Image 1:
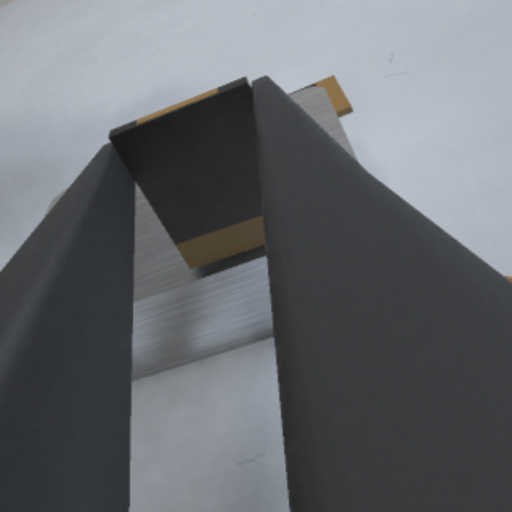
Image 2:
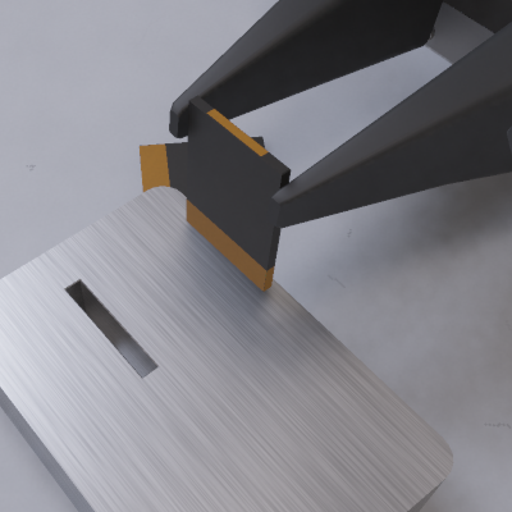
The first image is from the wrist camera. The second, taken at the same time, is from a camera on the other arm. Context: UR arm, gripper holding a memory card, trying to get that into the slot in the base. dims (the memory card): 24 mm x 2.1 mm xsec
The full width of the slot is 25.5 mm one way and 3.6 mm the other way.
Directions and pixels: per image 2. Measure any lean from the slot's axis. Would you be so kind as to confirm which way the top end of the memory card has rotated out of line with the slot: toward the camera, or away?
Away
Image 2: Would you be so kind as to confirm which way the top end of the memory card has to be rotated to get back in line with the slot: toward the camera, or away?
Toward
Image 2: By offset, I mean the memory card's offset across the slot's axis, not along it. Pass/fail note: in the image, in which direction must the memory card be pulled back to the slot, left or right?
Left
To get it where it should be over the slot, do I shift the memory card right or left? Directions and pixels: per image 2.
left
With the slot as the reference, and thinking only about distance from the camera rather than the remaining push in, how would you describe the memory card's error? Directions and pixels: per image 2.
Further from the camera than the target
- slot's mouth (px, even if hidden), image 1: (246, 162)
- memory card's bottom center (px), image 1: (249, 246)
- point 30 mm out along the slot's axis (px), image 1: (189, 52)
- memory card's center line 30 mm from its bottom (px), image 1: (180, 116)
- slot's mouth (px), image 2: (109, 326)
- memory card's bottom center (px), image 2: (227, 253)
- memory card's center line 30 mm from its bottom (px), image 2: (237, 141)
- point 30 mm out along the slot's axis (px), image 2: (96, 229)
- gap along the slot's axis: 0.6 mm
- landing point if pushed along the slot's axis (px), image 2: (227, 254)
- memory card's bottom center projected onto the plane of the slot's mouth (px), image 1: (251, 248)
